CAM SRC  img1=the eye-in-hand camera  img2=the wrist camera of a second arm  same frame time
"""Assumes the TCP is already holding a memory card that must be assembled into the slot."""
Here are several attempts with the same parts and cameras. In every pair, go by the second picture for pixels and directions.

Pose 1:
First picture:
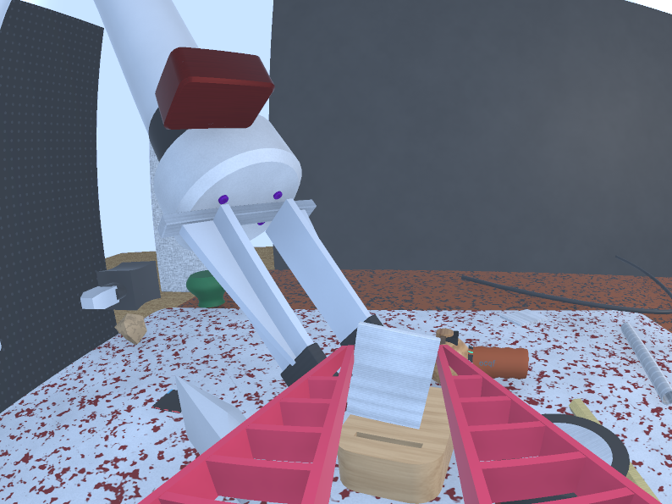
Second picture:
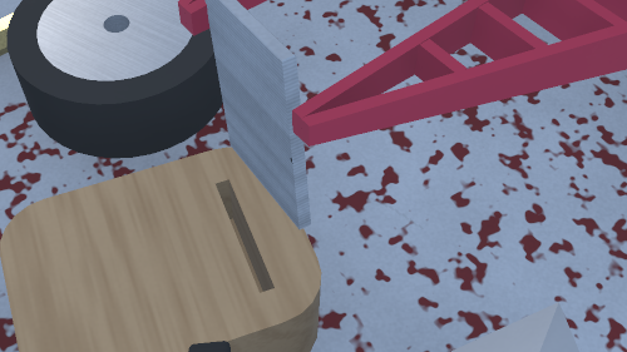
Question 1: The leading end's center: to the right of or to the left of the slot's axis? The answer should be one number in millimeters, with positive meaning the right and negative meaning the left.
5
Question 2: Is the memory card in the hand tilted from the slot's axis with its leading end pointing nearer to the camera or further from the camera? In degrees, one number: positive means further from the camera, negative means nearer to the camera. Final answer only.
-9
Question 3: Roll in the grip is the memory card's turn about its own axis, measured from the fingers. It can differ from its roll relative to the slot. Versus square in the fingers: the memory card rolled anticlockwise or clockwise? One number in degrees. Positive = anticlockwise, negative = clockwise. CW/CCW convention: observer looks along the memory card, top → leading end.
-8
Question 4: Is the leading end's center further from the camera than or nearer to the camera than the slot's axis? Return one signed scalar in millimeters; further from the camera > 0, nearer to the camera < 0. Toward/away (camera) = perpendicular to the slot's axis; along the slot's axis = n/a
2
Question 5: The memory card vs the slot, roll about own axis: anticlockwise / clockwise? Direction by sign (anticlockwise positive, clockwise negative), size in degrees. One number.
9
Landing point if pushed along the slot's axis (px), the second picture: (270, 224)
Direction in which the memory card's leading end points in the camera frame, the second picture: [0.10, 0.70, 0.71]
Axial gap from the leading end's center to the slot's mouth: 12 mm

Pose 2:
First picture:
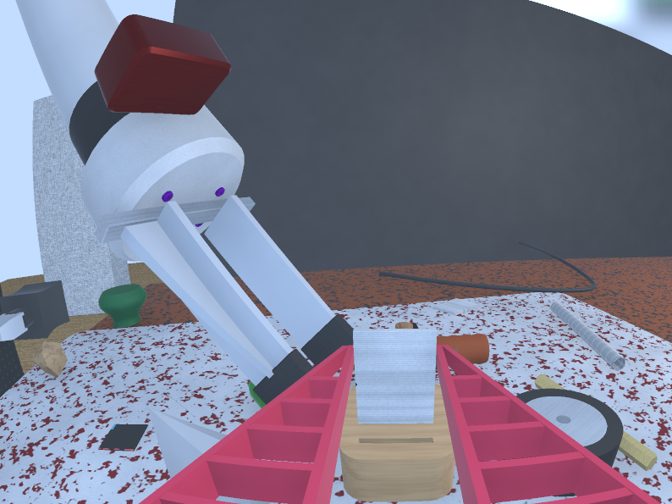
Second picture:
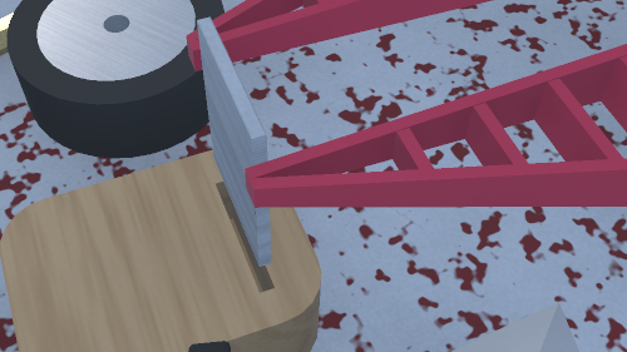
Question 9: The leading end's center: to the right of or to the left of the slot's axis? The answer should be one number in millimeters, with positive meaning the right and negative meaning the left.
0
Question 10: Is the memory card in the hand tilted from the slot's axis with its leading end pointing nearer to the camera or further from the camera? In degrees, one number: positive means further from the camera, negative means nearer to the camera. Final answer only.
0
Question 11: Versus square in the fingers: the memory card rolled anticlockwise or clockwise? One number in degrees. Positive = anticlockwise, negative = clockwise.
0
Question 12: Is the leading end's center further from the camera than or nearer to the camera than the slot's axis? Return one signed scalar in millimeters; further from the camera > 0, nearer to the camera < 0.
0
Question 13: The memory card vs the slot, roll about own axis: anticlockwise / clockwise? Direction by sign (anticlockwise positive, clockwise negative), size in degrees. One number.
0
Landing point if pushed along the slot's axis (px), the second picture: (243, 233)
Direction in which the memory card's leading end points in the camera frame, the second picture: [0.02, 0.58, 0.82]
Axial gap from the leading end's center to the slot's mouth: 8 mm

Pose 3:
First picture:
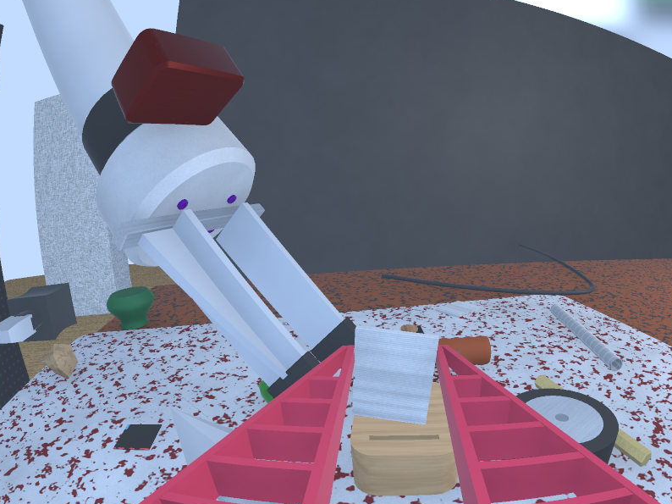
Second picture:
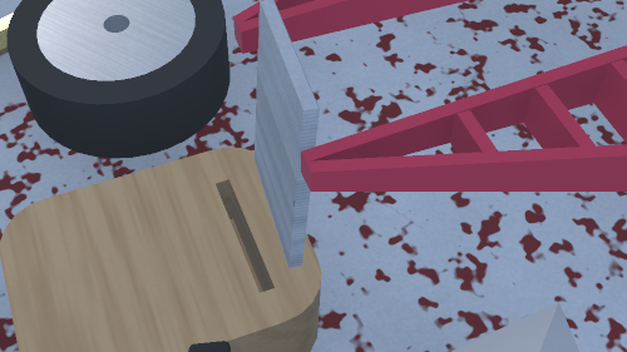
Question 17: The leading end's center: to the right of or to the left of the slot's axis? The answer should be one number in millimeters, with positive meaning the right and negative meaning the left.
6
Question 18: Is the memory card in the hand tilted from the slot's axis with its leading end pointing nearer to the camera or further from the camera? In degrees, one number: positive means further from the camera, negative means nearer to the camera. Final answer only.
-7
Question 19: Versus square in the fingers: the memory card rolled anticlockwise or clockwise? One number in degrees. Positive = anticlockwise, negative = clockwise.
-7
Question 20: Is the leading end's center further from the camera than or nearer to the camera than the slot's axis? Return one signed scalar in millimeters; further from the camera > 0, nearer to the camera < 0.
-4
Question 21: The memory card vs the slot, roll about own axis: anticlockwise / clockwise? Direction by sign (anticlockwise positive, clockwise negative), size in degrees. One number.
-7
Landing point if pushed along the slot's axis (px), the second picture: (277, 248)
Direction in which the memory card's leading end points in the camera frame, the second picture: [-0.04, 0.67, 0.74]
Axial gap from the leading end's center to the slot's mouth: 12 mm

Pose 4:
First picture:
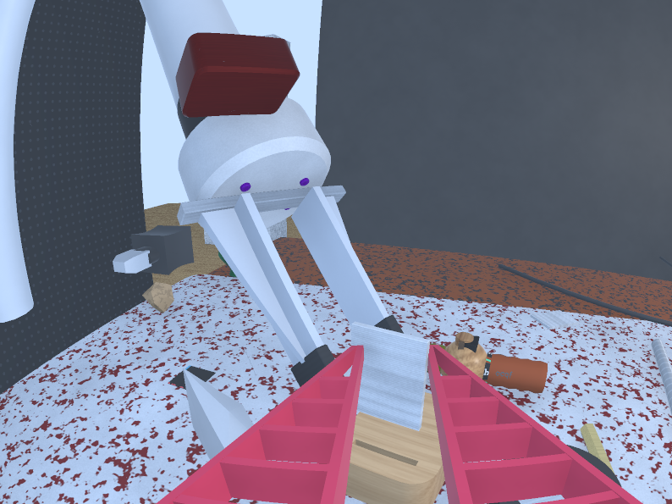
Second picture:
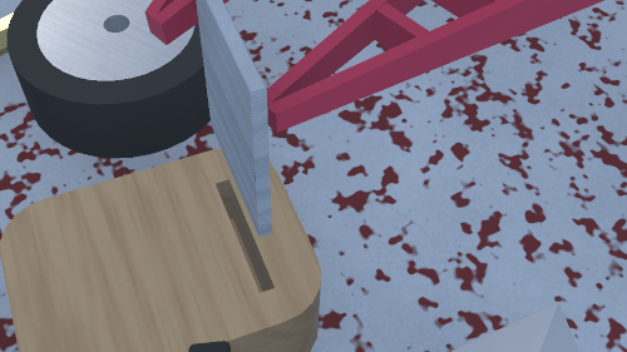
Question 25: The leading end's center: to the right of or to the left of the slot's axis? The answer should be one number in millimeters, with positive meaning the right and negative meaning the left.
0
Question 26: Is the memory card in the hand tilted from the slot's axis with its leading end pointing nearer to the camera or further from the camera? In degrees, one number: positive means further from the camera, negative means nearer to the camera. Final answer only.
0
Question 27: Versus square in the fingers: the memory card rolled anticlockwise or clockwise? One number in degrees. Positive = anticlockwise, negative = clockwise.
-25
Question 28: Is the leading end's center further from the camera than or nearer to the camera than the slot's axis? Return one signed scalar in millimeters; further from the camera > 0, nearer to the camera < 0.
0
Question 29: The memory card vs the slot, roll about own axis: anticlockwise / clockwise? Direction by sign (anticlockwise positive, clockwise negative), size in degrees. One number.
0
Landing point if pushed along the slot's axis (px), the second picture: (244, 232)
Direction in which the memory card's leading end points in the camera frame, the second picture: [0.02, 0.58, 0.81]
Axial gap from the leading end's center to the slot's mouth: 16 mm
